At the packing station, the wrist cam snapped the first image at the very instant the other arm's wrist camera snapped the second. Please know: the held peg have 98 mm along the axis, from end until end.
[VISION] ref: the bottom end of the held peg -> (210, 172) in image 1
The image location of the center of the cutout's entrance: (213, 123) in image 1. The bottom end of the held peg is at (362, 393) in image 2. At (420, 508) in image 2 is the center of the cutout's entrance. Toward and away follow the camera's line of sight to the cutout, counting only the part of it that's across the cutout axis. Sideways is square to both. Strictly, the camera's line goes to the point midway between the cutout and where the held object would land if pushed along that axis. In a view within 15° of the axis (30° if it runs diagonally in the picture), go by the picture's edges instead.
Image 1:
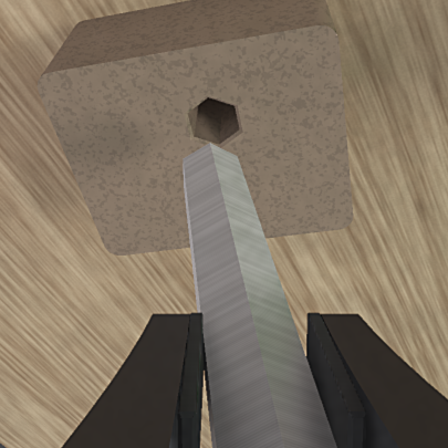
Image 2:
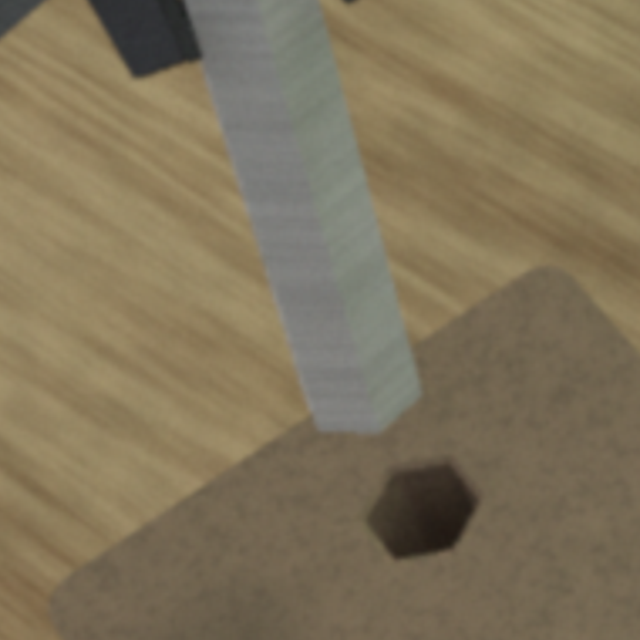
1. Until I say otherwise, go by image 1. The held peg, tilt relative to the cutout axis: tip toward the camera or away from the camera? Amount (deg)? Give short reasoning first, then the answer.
Tip at (210, 172)
50 mm back along its center line: (234, 280)
If it were straight, that would be at (195, 317)
The difference has a component of 34.9 px toward the camera
At about 3.56 px/mm, that's 34.9 / 3.56 = 9.8 mm
Its back end leans asin(9.8 / 50) = 11° that way, so its tip points away from the camera
Answer: Away, 11°
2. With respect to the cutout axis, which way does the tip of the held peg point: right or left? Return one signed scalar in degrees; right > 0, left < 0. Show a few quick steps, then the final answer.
Tip at (210, 172)
50 mm back along its center line: (234, 280)
If it were straight, that would be at (195, 317)
The difference has a component of 33.5 px right
At about 5.18 px/mm, that's 33.5 / 5.18 = 6.5 mm
Its back end leans asin(6.5 / 50) = 7° that way, so its tip points left
Answer: -7
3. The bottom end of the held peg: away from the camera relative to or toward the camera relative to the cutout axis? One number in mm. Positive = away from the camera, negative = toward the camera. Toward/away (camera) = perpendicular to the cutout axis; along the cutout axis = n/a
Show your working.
Image 1: tip at (210, 172), cutout at (213, 123)
Image 2: tip at (362, 393), cutout at (420, 508)
Let g be the gap along the axis, d the offset away from image 1's camera, and s the offset to the right in image 1
s ≈ 0.5 mm
In image 1 it looks 13.1 mm out along the axis: 0.5 g + 0.86 d = 13.1
In image 2 it looks 18.0 mm out along the axis: 0.53 g - 0.83 d - 0.16 s = 18.0
Solving: g = 30.3 mm, d = -2.4 mm
Answer: -2.4
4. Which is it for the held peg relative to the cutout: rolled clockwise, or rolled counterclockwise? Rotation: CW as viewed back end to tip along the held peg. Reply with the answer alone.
Clockwise
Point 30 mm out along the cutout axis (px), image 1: (207, 178)
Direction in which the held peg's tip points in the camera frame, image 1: [-0.10, -0.43, 0.90]
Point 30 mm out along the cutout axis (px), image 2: (363, 409)
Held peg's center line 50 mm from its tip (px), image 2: (283, 117)
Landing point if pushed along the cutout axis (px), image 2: (419, 493)
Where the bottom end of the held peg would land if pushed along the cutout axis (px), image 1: (215, 116)
